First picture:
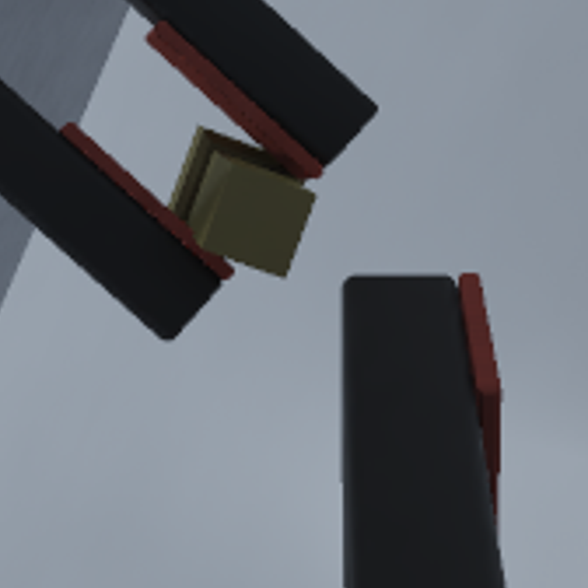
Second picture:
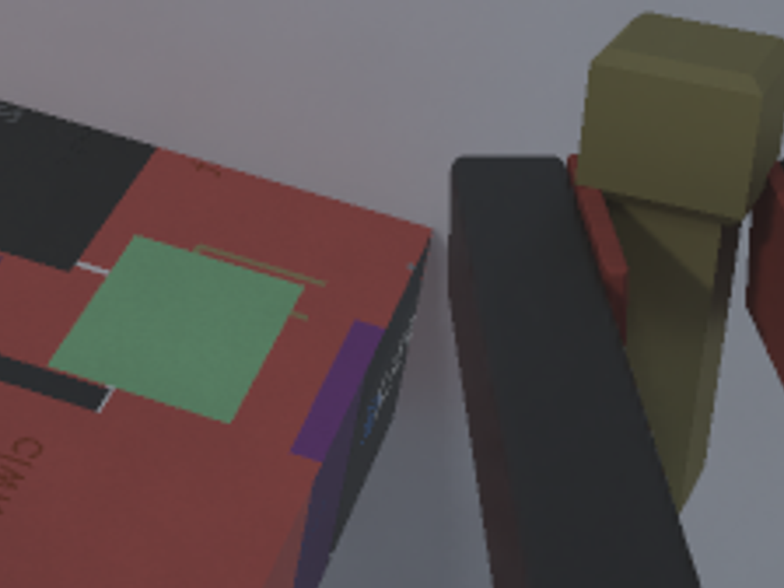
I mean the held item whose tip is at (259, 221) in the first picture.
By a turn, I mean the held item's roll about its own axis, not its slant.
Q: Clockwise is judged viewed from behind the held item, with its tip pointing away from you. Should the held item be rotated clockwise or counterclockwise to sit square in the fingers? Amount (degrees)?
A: Counterclockwise, 22°
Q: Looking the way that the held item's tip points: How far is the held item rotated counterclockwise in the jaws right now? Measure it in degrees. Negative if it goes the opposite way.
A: -22
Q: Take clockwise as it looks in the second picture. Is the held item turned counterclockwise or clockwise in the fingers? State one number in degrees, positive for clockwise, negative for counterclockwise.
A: 22
